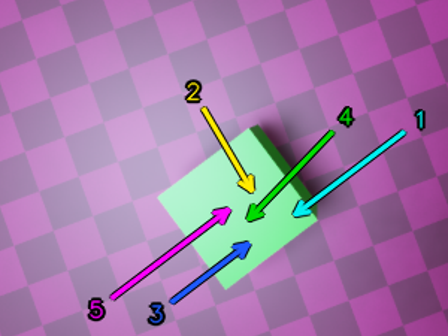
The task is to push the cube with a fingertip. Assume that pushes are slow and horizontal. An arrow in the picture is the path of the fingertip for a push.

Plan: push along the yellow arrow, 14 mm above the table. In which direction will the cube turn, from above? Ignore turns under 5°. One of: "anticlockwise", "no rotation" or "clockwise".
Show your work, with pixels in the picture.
The push goes from (203, 109) to (251, 190).
In the picture, it goes mostly down.
The center of mass is at (243, 200).
The push's line passes right of the center of mass.
Pushing down, right of the center of mass, turns it clockwise.
Answer: clockwise
